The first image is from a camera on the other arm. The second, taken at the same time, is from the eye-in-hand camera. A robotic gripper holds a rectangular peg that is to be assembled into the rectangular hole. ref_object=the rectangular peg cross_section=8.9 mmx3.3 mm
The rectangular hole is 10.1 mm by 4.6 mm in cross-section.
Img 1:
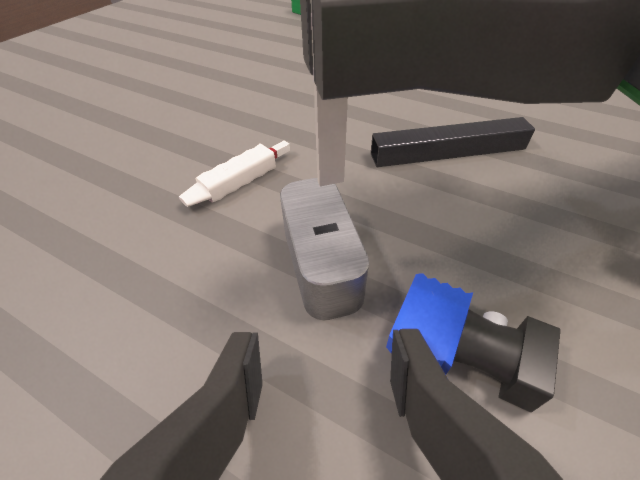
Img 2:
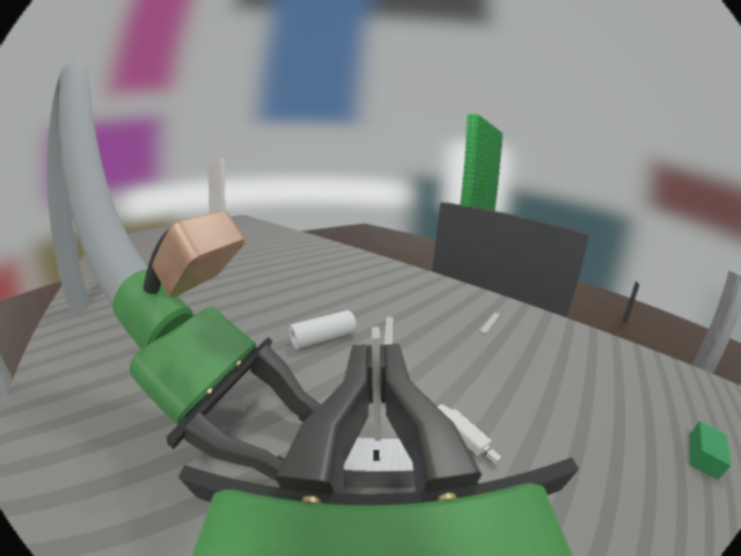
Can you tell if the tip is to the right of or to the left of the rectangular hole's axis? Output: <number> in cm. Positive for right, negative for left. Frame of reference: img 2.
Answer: -0.1

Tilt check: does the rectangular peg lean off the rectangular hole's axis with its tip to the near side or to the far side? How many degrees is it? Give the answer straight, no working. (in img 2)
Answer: 1° to the near side

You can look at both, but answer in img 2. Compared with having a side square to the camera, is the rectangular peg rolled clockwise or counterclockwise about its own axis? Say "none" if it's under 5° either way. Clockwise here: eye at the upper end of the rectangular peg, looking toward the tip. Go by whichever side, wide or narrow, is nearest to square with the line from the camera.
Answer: none

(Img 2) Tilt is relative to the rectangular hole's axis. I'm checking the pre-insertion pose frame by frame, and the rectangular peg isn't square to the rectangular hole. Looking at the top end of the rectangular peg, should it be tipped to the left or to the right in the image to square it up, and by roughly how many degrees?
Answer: To the right, about 5°

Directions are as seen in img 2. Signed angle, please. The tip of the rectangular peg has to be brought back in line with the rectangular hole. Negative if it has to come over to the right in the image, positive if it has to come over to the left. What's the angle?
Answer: 5°

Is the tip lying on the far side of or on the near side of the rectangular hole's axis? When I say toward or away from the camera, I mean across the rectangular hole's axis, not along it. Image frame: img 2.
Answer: near side

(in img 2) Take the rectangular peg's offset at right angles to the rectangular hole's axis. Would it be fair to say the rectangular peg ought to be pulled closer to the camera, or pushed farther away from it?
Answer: pushed
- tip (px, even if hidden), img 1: (330, 182)
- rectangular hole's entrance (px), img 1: (325, 228)
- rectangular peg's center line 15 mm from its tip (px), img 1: (330, 148)
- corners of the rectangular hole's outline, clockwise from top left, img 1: (312, 227), (336, 222), (339, 230), (315, 235)
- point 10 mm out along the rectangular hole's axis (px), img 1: (325, 211)
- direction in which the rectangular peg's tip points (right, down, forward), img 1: [0.01, 0.59, 0.81]
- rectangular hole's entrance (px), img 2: (376, 455)
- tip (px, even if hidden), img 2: (377, 435)
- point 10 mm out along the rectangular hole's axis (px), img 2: (377, 447)
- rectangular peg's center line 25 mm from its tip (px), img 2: (377, 407)
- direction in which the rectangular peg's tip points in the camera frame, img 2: [0.01, 0.94, 0.33]
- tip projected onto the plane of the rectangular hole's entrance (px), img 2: (375, 457)
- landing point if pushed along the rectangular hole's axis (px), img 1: (330, 229)
